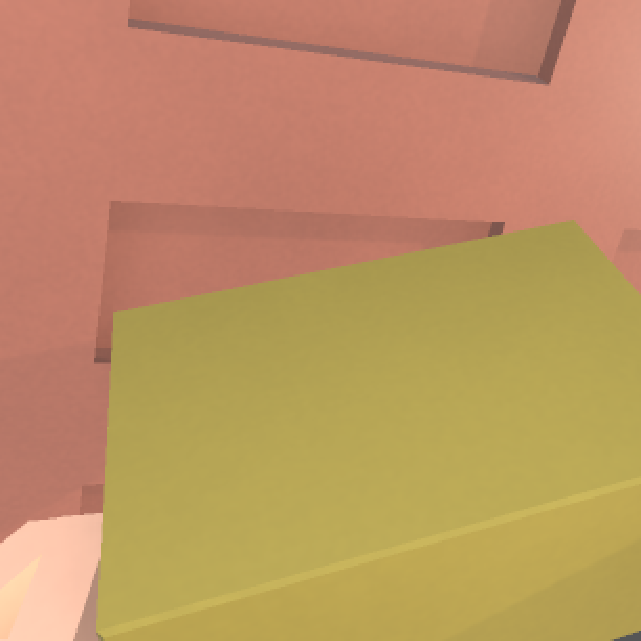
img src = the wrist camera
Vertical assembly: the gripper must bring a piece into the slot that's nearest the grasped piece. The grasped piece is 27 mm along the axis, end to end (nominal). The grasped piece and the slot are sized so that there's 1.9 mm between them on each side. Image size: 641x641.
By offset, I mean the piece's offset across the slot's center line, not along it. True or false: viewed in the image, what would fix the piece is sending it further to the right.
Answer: False
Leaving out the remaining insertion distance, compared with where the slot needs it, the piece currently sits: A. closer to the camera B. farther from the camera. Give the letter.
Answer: A
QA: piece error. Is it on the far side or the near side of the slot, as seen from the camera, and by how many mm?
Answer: Near side, 6.7 mm
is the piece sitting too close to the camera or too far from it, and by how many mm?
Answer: too close to the camera, 6.7 mm
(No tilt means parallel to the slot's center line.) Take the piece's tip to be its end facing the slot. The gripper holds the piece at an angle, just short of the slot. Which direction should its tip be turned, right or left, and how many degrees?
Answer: Left, 2.8 degrees
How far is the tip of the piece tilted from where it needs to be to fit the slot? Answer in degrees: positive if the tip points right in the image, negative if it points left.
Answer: +2.8°
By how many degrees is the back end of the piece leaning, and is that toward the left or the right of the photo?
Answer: 2.8°, toward the left.
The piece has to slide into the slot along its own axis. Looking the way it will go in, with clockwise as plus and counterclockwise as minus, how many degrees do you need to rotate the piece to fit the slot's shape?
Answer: +17.2°
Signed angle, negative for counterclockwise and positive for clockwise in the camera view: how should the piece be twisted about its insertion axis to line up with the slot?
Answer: 17.2°
